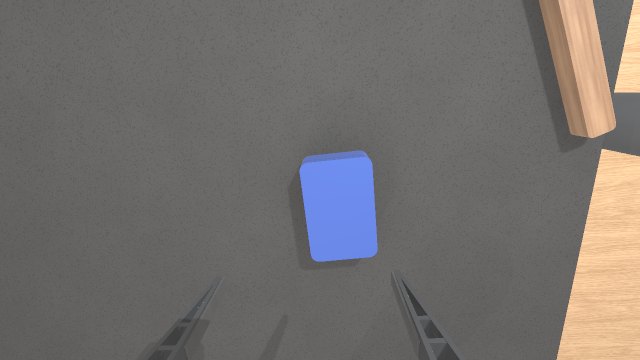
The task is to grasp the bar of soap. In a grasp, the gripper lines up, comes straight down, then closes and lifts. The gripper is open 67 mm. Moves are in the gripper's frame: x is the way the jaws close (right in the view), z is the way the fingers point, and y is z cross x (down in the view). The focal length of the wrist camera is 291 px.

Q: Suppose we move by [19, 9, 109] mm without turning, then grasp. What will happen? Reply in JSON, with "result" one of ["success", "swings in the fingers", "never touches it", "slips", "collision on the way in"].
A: {"result": "success"}

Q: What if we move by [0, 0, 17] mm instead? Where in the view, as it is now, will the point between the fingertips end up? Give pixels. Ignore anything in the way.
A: [309, 256]

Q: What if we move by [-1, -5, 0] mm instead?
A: [304, 269]

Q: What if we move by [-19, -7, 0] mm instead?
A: [259, 266]

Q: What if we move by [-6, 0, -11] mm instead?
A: [289, 298]
